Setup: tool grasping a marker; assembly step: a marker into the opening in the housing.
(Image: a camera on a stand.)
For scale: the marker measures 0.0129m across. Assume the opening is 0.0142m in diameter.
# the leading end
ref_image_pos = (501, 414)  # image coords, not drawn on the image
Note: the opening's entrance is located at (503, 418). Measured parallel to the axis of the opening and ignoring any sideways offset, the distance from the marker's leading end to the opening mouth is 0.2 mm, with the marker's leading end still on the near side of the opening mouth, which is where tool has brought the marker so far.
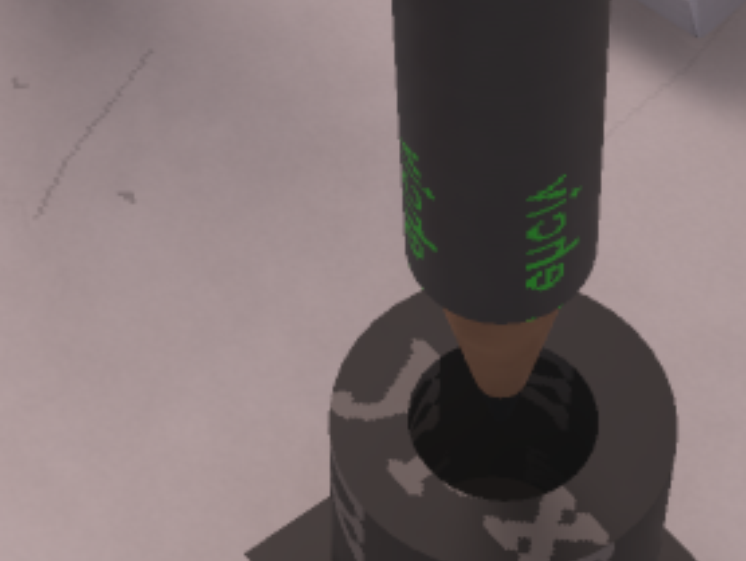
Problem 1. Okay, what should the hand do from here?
Tilt the marker's tail end 5° away from the camera, pivoting on its leading end. Then guide it straight in.
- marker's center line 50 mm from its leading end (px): (501, 27)
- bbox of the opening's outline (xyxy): [407, 338, 598, 501]
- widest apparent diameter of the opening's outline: 191 px
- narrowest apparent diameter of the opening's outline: 161 px
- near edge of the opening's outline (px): (497, 501)
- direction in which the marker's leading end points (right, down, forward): [0.05, 0.55, 0.84]
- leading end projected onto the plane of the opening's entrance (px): (500, 415)
